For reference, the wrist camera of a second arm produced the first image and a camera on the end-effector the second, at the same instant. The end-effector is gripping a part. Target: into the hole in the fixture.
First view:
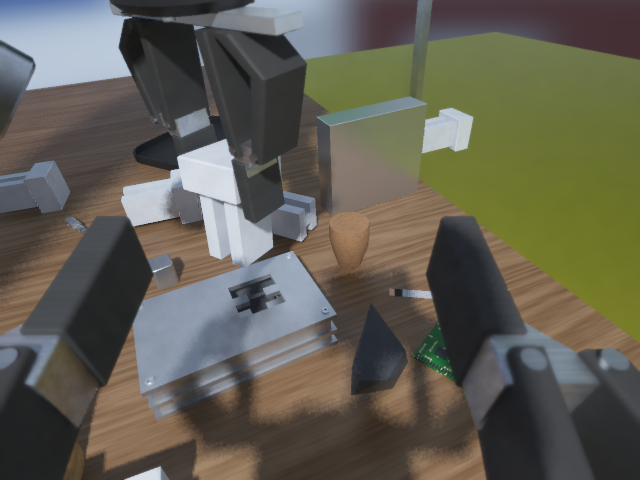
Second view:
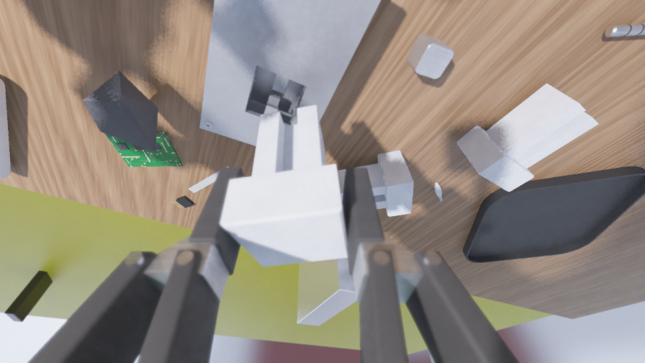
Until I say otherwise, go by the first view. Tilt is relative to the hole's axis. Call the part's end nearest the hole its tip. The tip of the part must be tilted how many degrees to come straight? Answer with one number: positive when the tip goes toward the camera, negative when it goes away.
-5.2°
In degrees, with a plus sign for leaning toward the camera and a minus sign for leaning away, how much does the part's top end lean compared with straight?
-5.2°
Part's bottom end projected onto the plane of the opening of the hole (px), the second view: (297, 107)
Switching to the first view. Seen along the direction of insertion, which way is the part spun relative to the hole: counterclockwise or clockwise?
It's spun counterclockwise.
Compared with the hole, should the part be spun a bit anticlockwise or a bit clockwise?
clockwise
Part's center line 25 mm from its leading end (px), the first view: (238, 217)
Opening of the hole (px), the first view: (256, 294)
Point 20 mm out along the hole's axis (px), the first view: (251, 273)
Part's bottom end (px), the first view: (242, 251)
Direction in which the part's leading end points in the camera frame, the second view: [-0.05, -0.78, 0.62]
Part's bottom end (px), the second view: (295, 131)
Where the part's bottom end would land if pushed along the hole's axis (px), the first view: (249, 282)
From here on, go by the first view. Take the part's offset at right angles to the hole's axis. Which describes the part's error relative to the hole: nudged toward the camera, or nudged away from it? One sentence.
It's nudged away from the camera.
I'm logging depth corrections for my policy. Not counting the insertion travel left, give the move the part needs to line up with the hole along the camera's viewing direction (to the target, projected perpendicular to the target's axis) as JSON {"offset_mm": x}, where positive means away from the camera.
{"offset_mm": -14.3}
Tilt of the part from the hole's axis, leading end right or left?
Left
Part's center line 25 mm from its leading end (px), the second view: (294, 164)
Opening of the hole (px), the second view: (275, 99)
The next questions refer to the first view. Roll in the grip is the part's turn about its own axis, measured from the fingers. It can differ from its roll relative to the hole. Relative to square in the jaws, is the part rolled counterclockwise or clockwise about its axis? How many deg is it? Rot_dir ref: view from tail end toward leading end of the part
9.6 degrees counterclockwise
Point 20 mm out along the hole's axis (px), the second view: (271, 115)
